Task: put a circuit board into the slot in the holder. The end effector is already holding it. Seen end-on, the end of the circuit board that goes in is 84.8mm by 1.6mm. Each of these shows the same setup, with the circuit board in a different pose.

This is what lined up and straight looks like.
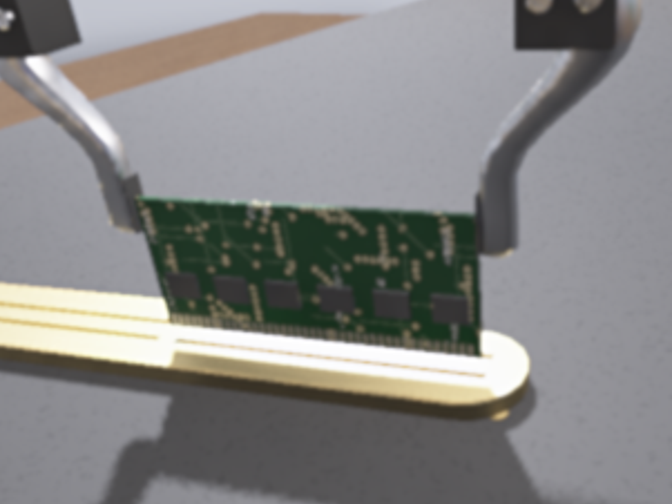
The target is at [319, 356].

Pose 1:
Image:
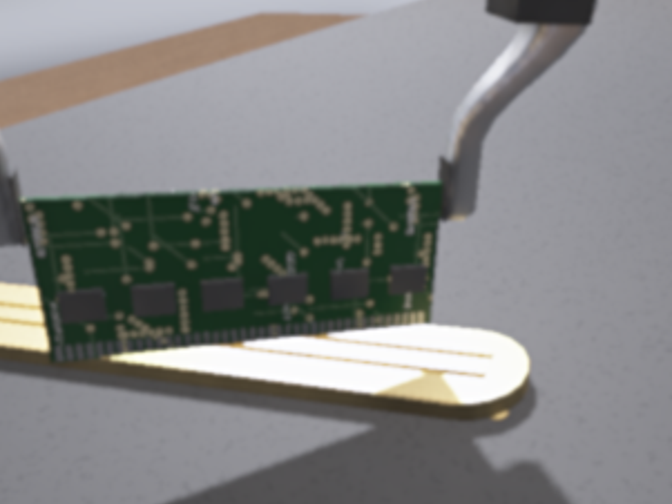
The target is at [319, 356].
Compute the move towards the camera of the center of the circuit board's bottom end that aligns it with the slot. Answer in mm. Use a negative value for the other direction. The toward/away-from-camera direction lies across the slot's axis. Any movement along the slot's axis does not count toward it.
-10

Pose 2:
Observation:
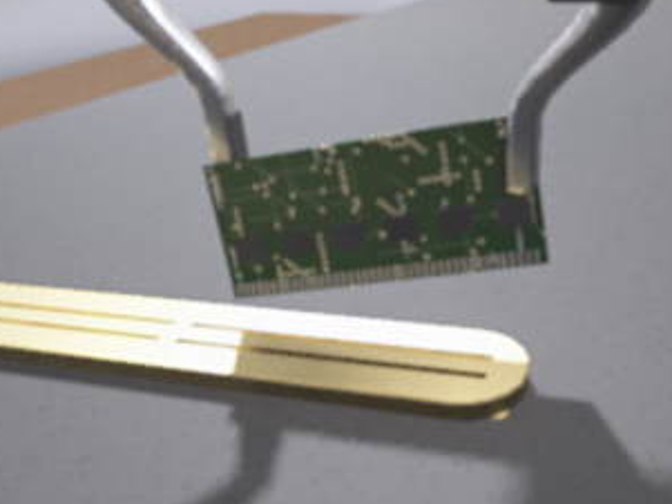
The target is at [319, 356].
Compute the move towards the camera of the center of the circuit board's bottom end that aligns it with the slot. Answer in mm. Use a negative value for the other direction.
11

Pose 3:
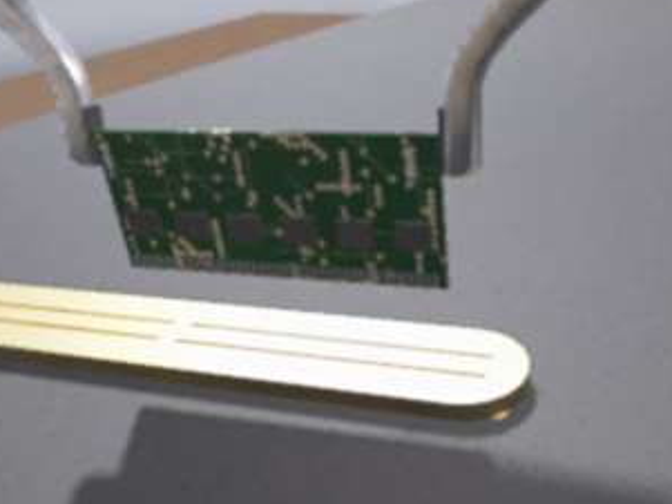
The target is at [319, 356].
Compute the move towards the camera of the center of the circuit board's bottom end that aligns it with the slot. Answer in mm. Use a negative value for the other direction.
7

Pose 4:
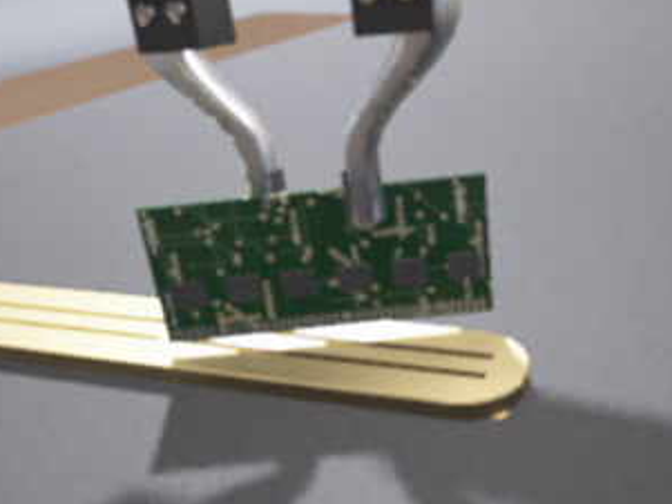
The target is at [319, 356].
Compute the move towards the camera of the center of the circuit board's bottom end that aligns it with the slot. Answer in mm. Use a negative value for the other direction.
8

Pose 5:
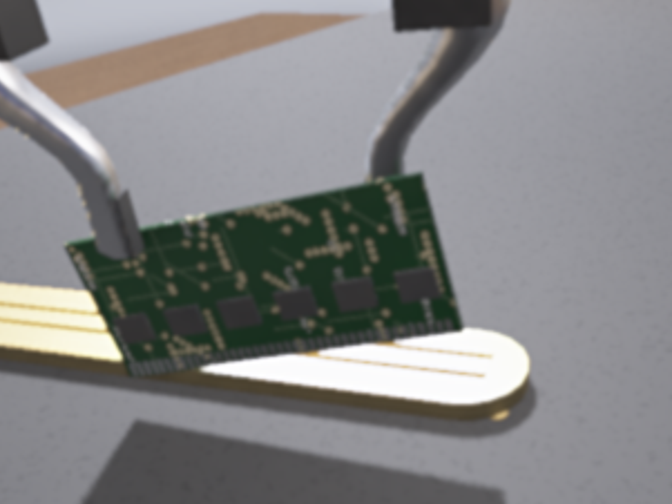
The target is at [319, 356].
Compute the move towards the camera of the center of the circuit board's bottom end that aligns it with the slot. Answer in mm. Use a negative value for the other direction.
-12

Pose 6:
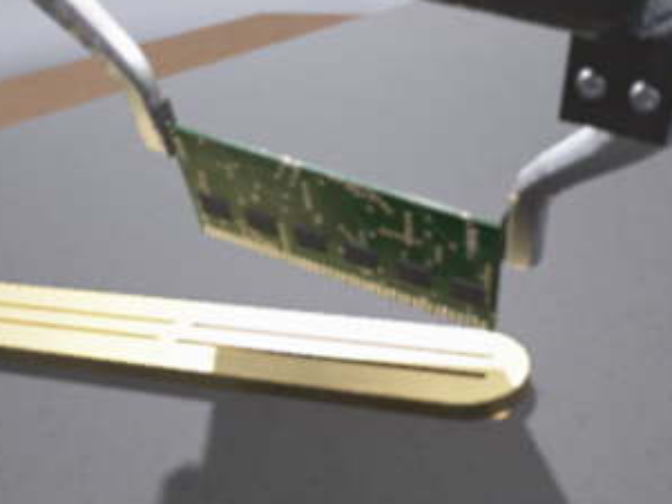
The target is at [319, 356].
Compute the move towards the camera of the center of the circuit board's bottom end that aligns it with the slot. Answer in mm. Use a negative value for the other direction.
12
